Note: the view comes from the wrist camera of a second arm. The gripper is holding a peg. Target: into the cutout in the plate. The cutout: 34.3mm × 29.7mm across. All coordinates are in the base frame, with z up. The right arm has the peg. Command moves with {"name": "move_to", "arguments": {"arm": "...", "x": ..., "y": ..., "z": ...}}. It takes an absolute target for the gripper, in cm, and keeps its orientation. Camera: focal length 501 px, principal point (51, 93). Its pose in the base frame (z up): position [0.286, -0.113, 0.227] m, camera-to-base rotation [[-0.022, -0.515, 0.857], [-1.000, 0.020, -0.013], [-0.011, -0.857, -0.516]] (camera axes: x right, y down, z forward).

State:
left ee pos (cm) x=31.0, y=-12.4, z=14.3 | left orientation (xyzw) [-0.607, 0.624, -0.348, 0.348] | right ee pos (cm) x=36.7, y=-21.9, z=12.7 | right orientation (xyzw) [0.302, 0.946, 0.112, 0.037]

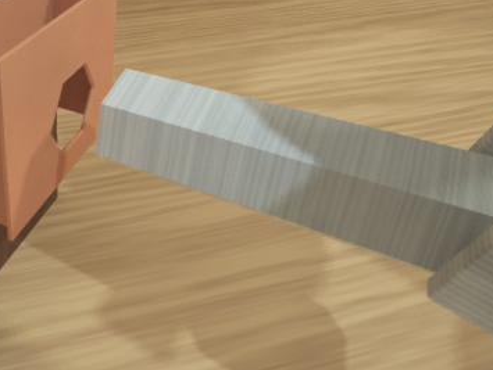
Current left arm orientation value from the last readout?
[-0.607, 0.624, -0.348, 0.348]

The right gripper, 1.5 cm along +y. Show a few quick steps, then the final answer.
Now at x=36.7, y=-21.9, z=12.7
Move by x=0.0, y=1.5, z=0.0
x: 36.7 + 0.0 = 36.7
y: -21.9 + 1.5 = -20.4
z: 12.7 + 0.0 = 12.7
So: {"name": "move_to", "arguments": {"arm": "right", "x": 36.7, "y": -20.4, "z": 12.7}}
